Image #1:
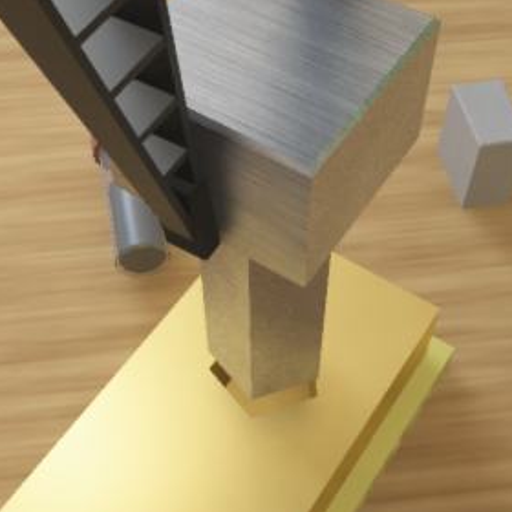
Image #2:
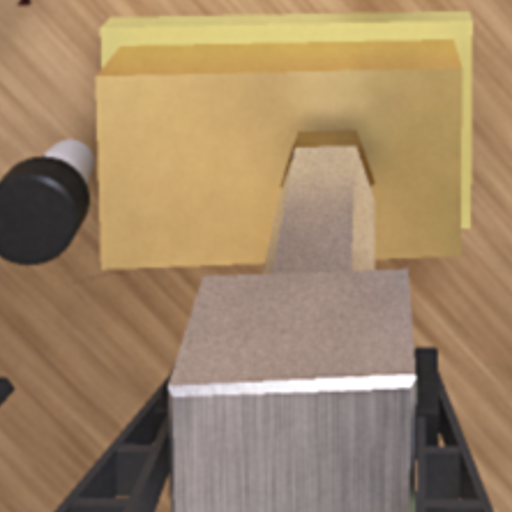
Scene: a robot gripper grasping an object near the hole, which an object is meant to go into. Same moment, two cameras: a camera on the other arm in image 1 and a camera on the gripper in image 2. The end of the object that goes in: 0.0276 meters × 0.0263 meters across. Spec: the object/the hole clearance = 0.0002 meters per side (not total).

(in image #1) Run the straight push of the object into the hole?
Yes. It's lined up and straight, so push it straight in.
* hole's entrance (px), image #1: (267, 366)
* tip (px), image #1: (267, 348)
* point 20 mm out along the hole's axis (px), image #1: (268, 325)
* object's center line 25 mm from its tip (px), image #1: (268, 291)
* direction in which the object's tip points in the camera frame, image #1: [0.01, 0.60, 0.80]
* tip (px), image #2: (326, 186)
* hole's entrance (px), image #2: (327, 170)
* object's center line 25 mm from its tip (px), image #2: (320, 239)
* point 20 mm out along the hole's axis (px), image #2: (324, 208)
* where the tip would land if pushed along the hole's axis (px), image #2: (327, 170)
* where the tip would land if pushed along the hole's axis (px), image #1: (267, 366)
